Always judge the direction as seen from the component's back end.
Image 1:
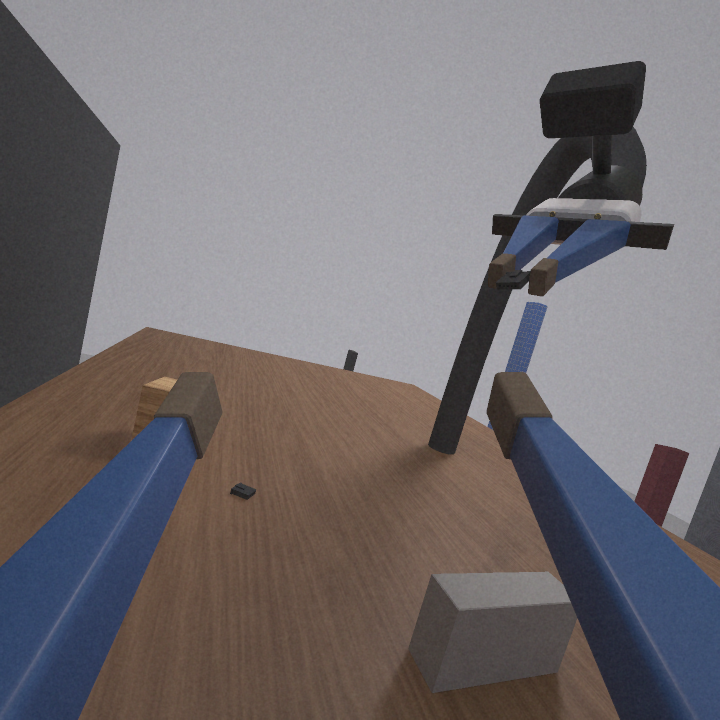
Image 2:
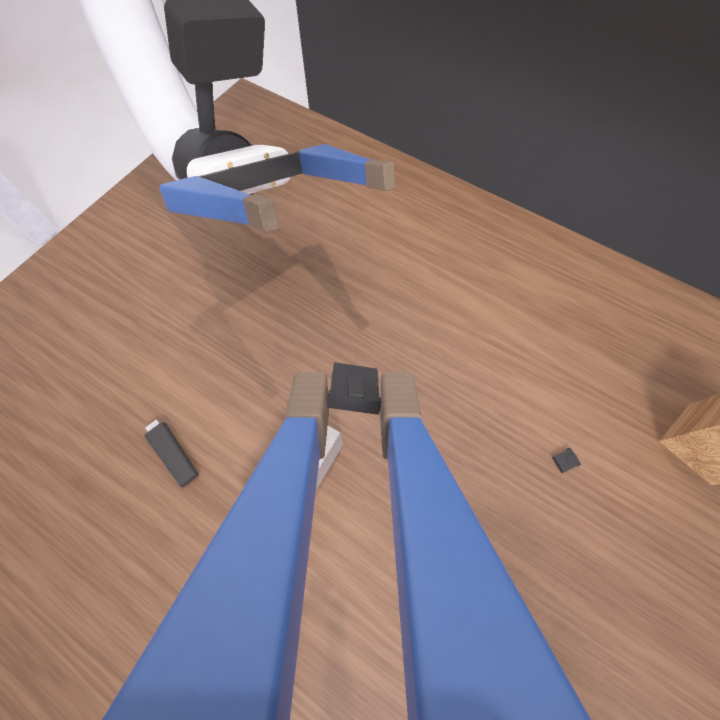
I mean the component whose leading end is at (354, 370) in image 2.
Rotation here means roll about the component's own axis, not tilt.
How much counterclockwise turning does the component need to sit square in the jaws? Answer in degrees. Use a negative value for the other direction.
10
